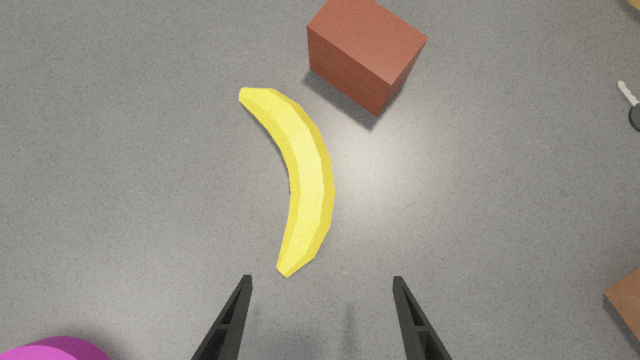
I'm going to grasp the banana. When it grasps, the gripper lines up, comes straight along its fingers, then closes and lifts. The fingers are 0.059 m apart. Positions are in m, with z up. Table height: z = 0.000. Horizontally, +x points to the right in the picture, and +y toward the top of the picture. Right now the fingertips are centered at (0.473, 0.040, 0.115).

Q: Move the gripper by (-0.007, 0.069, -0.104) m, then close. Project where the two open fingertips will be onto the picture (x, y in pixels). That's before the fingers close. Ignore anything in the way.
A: (272, 168) and (352, 168)

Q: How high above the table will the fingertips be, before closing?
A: 0.011 m

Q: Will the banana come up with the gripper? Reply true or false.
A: true

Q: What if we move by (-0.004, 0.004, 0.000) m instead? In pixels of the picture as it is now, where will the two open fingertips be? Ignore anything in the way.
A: (243, 272) and (383, 273)

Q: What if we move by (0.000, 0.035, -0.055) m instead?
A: (271, 208) and (373, 209)
